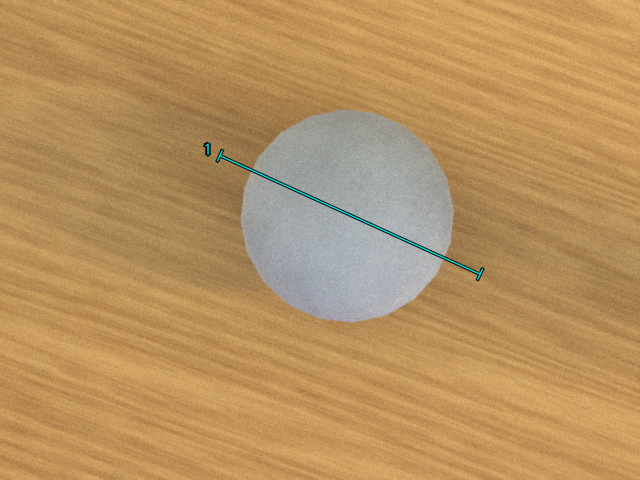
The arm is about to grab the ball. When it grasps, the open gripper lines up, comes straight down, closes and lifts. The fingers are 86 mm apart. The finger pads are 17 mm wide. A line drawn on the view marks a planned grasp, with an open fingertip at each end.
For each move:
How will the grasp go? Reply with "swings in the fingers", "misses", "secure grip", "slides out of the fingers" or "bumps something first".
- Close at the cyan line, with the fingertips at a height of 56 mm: slides out of the fingers
